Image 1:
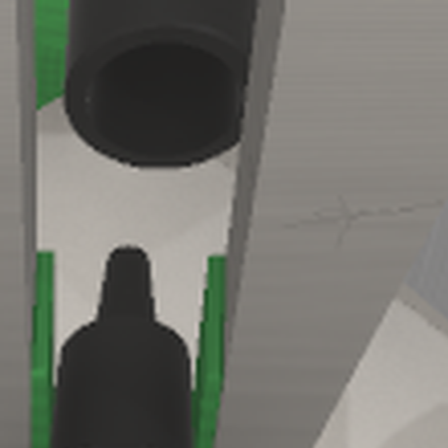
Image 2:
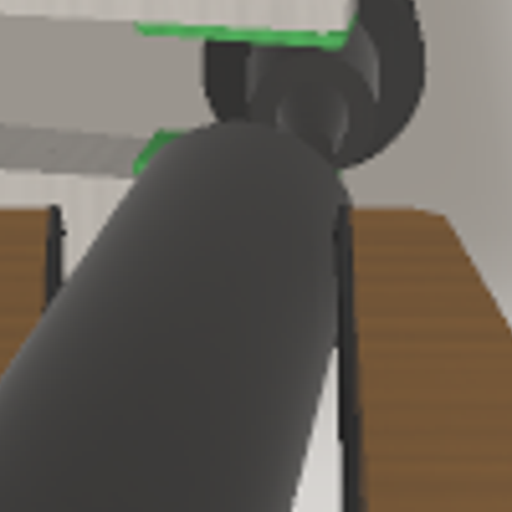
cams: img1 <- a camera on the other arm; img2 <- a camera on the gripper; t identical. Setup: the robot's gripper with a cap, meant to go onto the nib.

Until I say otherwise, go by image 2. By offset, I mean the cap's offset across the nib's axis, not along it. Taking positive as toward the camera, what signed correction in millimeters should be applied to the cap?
+2.2 mm
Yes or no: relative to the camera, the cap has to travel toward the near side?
Yes
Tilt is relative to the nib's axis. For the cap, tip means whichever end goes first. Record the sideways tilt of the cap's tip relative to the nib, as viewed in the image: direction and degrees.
Right, 6°
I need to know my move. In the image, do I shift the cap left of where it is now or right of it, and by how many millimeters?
Right of it, 4.3 mm
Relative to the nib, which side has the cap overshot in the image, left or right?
Left
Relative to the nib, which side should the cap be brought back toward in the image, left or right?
Right
